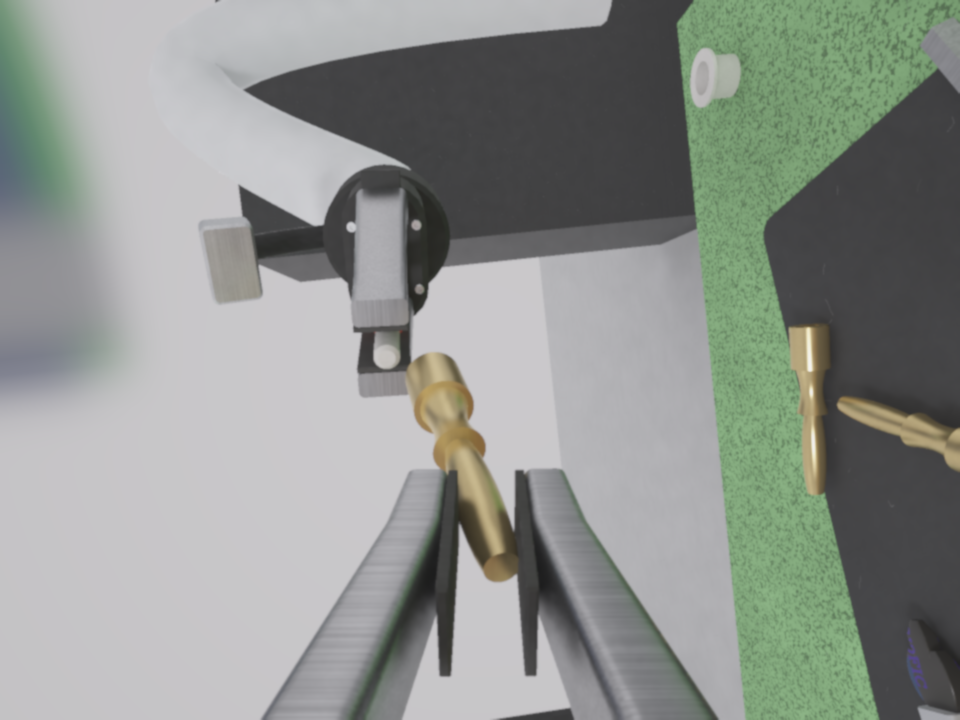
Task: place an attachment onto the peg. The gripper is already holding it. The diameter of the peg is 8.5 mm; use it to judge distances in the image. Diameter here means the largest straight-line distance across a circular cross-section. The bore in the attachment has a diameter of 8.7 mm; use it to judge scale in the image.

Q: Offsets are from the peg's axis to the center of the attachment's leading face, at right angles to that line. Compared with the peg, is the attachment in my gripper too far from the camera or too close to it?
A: It's too far from the camera.

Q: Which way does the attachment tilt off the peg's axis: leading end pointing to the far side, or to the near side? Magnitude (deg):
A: 0°

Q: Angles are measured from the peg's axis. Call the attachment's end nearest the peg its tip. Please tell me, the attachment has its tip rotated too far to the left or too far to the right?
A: Too far to the left.

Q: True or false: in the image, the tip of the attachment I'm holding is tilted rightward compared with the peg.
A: False

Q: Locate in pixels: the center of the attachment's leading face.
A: (432, 377)

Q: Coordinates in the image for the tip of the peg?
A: (386, 358)

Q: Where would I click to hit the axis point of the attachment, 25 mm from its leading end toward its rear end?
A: (445, 413)

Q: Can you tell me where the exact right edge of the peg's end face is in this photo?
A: (395, 358)

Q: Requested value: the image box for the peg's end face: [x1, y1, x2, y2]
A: [377, 350, 395, 366]

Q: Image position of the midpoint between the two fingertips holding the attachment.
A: (486, 505)

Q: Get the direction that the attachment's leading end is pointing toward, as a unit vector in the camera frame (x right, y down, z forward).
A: [-0.22, -0.40, 0.89]

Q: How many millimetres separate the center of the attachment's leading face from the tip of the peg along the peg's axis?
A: 2.4 mm

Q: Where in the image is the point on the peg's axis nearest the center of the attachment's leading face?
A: (386, 361)

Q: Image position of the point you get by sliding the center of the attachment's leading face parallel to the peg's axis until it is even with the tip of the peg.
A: (432, 373)

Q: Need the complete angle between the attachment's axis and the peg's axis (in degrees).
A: 5°
